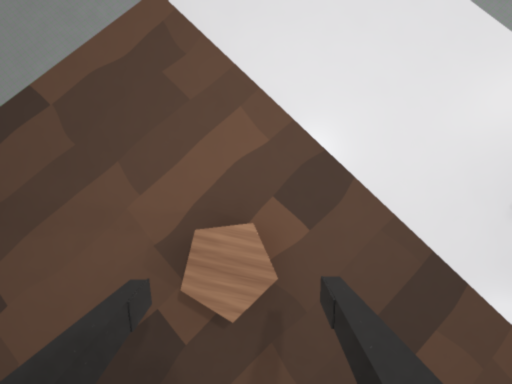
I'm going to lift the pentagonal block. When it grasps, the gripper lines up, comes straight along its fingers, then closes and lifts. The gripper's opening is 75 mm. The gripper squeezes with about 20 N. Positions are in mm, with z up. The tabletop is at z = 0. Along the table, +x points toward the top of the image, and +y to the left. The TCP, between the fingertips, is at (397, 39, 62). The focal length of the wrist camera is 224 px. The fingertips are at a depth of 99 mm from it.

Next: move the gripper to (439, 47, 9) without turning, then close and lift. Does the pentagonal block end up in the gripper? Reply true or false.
false
